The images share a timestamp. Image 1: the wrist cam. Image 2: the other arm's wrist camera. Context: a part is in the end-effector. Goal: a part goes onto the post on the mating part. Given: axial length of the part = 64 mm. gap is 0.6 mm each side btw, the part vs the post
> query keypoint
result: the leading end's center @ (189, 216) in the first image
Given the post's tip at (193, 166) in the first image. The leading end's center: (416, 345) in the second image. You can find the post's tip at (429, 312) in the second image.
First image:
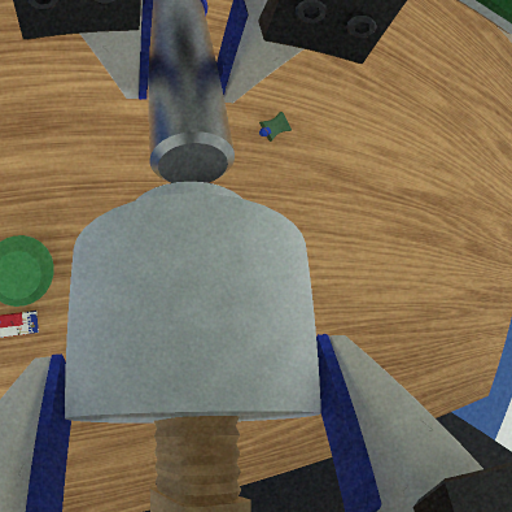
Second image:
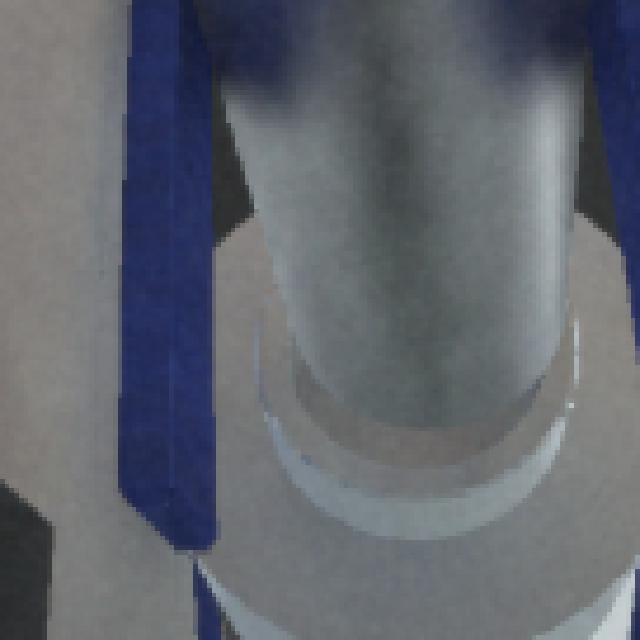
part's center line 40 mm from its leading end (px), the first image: (194, 471)
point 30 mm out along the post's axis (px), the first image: (208, 333)
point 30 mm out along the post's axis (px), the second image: (449, 486)
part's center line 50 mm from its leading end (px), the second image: (417, 560)
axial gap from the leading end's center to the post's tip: 0.0092 m
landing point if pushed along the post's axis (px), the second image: (407, 276)
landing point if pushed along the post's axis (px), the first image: (185, 173)

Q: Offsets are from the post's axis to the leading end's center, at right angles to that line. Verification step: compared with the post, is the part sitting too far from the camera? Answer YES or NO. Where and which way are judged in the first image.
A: YES

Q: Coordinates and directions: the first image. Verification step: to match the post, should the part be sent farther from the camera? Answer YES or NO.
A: NO

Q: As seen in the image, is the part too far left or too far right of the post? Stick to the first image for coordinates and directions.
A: Too far left

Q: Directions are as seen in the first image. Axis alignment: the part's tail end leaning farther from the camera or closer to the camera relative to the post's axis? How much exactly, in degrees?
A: 0 degrees

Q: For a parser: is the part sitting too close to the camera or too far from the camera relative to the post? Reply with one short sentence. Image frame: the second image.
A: It is too far from the camera.

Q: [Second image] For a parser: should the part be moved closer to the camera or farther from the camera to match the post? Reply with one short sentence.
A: It should be moved closer to the camera.
